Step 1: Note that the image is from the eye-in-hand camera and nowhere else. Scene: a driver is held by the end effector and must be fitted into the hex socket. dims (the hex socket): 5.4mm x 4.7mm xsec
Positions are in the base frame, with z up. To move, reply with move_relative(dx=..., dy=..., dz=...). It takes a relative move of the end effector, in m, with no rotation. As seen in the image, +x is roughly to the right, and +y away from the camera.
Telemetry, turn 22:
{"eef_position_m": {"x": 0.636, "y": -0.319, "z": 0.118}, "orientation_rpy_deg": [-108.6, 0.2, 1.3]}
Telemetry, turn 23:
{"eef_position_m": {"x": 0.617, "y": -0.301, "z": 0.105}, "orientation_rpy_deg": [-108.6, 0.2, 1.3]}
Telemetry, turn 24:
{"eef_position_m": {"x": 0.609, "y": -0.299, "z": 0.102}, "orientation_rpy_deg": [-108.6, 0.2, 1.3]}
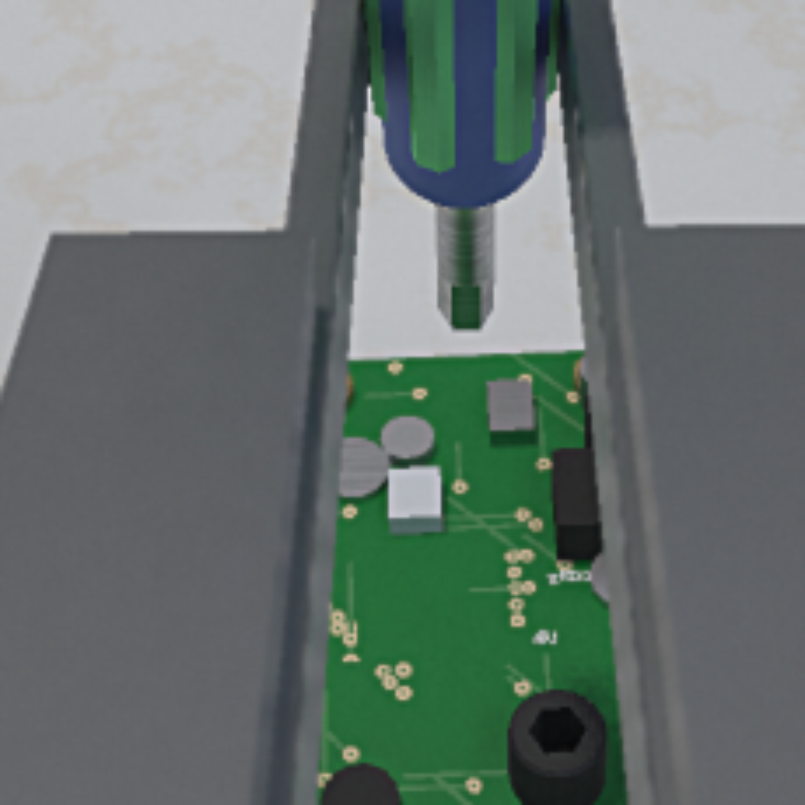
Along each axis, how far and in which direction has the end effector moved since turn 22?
{"x": -0.027, "y": 0.020, "z": -0.016}

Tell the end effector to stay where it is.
move_relative(dx=0.000, dy=0.000, dz=0.000)
